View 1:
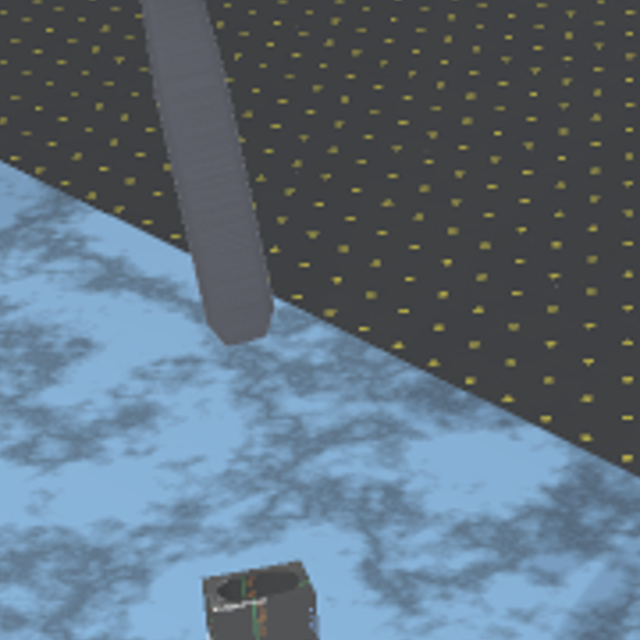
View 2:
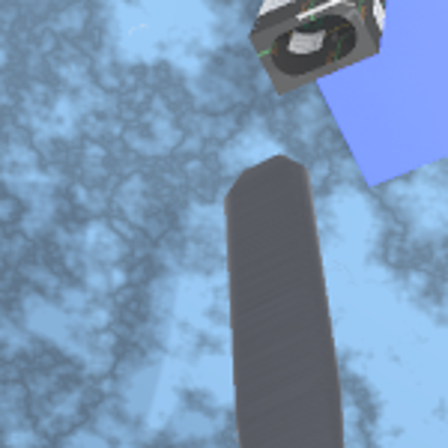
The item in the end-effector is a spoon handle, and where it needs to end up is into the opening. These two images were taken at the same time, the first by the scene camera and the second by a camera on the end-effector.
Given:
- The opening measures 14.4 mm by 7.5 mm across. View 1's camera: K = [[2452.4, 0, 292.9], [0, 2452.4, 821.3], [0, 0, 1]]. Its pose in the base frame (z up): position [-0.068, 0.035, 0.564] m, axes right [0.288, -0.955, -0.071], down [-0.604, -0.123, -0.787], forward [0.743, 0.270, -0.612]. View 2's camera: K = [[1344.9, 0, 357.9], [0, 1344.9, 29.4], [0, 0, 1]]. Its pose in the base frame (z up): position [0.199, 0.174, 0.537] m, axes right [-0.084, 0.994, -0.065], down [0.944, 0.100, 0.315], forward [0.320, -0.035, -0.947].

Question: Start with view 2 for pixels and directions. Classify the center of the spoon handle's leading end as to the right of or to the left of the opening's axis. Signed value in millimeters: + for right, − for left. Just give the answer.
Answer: -1.4
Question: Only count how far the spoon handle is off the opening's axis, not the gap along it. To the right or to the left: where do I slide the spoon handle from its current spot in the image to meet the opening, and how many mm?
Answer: To the right, 1.4 mm
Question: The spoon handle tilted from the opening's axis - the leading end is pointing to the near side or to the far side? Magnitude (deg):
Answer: 8° to the near side
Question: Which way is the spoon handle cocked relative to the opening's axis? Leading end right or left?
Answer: left
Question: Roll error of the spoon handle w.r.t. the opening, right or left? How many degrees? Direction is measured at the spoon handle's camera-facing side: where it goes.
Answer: 2° left
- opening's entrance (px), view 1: [258, 585]
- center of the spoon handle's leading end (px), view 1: [246, 340]
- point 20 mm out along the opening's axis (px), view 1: [248, 484]
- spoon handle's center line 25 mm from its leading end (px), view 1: [212, 185]
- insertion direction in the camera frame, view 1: [0.07, 0.79, 0.61]
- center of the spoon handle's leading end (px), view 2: [264, 170]
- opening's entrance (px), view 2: [313, 45]
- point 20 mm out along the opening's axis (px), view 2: [300, 90]
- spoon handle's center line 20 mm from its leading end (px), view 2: [275, 274]
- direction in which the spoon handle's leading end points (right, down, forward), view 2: [-0.12, -0.50, 0.86]
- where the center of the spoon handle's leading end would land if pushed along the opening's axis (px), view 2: [303, 49]
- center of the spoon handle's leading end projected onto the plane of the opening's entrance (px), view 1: [268, 583]
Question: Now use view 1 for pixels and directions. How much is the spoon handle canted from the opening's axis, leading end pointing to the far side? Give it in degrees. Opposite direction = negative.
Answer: -14
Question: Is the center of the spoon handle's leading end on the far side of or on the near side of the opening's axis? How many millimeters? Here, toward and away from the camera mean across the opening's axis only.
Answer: 0.3 mm to the far side
